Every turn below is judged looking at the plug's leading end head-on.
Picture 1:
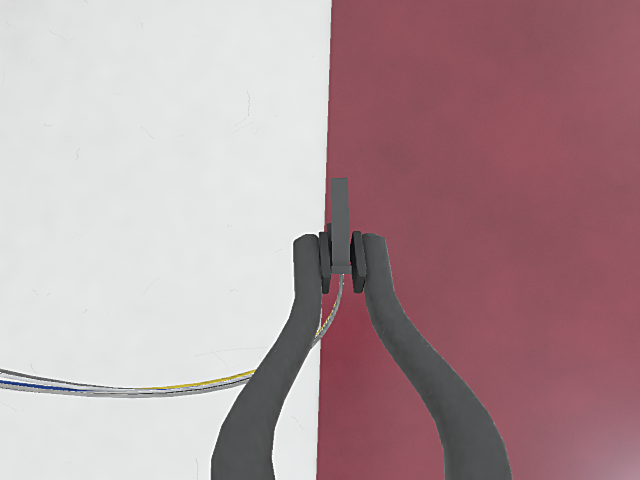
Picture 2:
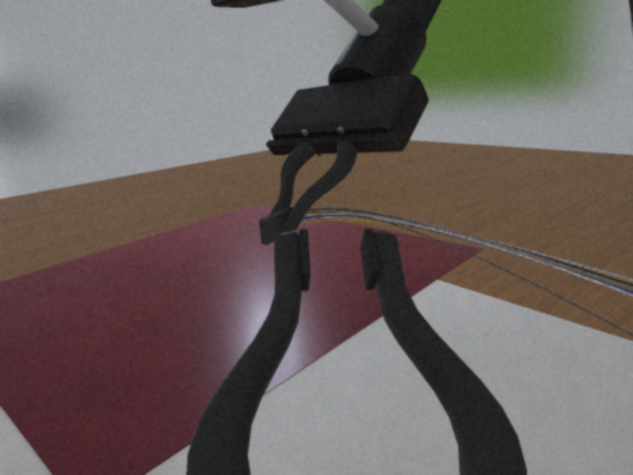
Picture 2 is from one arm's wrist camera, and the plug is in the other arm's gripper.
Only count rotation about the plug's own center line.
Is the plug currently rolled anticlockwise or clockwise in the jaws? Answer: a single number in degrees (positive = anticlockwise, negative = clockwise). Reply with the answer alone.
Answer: -8
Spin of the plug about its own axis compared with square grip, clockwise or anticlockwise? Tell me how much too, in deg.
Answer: 8° clockwise
